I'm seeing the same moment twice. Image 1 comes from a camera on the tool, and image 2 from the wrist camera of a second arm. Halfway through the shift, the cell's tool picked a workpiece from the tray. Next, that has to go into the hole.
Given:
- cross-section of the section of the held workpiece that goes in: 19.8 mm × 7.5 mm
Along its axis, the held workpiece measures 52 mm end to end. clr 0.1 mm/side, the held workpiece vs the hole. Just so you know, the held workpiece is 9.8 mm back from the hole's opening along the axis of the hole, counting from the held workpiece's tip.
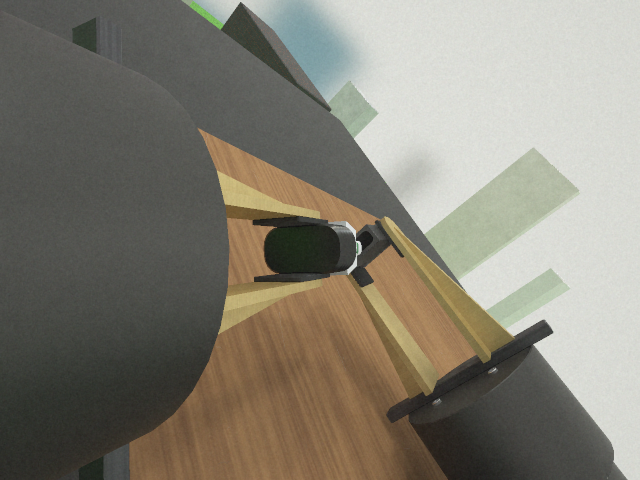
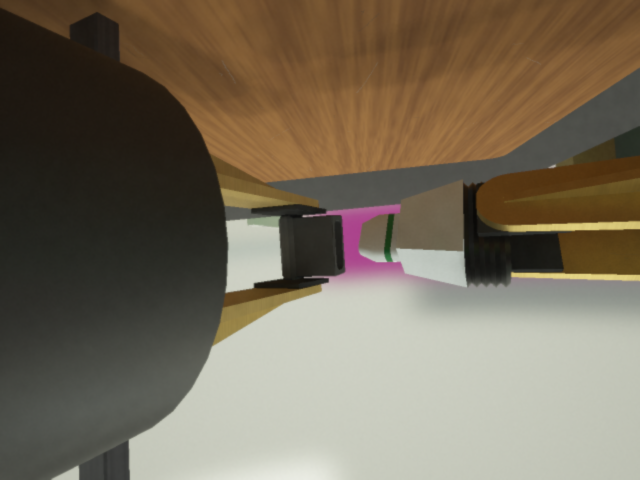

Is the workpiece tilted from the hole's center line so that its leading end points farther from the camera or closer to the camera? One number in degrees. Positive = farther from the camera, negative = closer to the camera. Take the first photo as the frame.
0

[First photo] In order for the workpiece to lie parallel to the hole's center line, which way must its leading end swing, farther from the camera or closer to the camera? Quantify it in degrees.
0°

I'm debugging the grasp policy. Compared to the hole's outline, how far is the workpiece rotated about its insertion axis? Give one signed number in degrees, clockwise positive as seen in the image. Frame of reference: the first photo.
38°

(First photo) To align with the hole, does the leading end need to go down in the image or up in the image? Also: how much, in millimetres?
up, 1.3 mm

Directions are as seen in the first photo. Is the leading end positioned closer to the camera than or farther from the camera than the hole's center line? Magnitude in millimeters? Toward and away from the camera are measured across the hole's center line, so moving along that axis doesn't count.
farther, 1.6 mm

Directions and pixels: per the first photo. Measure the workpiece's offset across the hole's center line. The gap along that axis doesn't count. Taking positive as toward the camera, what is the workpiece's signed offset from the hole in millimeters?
-1.6 mm
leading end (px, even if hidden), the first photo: x=348, y=248
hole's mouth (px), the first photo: x=357, y=246
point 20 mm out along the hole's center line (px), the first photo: x=343, y=246
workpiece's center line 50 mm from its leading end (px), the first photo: x=302, y=249
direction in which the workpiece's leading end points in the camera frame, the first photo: [0.45, 0.01, 0.89]
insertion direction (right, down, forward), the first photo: [0.45, 0.01, 0.89]
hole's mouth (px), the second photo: x=339, y=244
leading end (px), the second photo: x=362, y=238
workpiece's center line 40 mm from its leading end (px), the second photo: x=470, y=233
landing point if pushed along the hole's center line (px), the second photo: x=338, y=239
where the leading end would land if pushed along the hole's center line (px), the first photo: x=355, y=248
